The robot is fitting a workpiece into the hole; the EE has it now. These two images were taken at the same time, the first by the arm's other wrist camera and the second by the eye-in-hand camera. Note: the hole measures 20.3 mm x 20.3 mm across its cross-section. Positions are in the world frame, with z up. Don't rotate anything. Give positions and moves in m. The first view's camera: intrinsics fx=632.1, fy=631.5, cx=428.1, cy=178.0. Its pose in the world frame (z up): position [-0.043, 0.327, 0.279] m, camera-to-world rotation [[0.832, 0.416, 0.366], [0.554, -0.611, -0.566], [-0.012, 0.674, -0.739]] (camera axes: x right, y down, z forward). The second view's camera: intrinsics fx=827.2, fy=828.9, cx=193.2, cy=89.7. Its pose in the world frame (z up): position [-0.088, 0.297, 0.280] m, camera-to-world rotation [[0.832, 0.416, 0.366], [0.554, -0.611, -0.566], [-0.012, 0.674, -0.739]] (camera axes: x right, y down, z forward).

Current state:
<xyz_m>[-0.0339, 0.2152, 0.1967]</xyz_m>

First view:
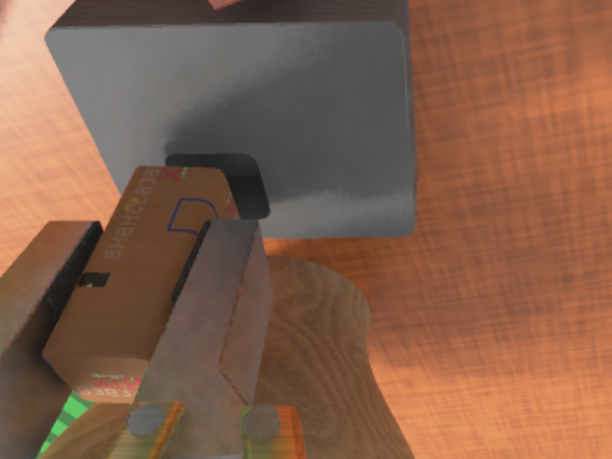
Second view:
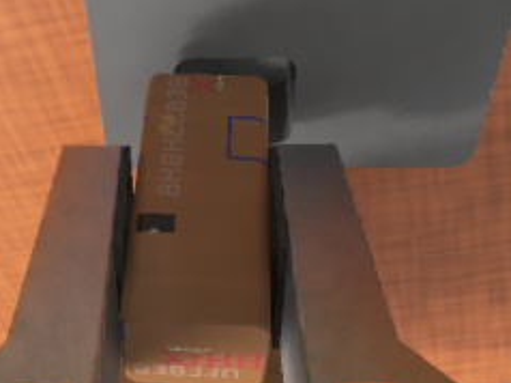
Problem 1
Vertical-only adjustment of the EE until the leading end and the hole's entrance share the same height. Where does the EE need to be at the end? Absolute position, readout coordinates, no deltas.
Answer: [-0.0339, 0.2152, 0.1922]
